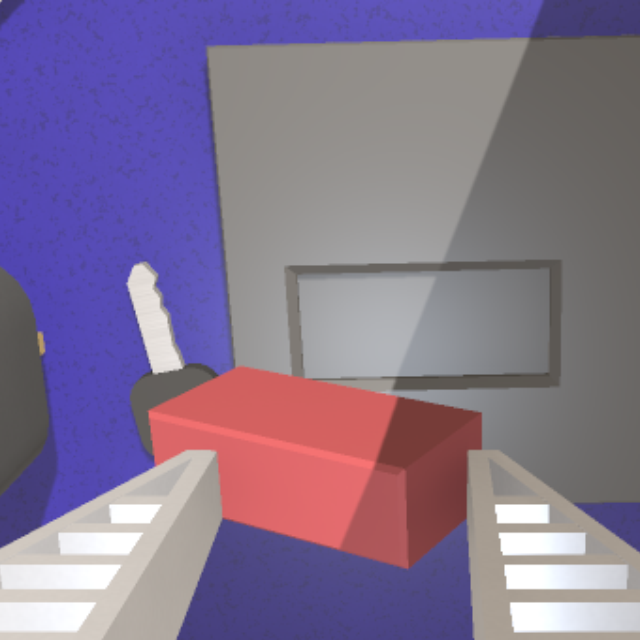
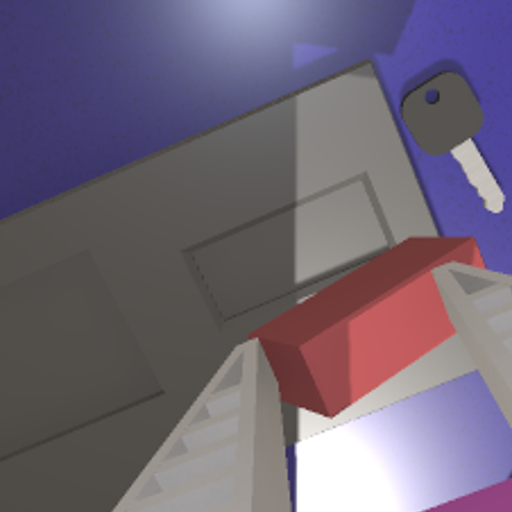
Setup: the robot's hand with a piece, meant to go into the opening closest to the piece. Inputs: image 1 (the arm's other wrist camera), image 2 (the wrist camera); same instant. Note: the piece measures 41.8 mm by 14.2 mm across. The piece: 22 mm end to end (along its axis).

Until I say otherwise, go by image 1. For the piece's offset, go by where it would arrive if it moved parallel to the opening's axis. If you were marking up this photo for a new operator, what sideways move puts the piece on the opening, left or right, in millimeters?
Right, 9.3 mm
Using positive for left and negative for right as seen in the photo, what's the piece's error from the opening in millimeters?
+9.3 mm
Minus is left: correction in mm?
9.3 mm
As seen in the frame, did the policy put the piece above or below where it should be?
Below
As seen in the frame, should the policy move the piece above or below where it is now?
Above
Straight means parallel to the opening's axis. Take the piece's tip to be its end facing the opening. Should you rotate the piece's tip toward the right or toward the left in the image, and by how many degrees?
Toward the left, 30°
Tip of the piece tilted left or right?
Right
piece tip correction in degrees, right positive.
-30
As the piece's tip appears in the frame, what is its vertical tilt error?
Tip tilted up
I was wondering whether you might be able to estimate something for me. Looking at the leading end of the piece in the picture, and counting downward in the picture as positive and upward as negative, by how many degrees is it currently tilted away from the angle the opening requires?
-4°
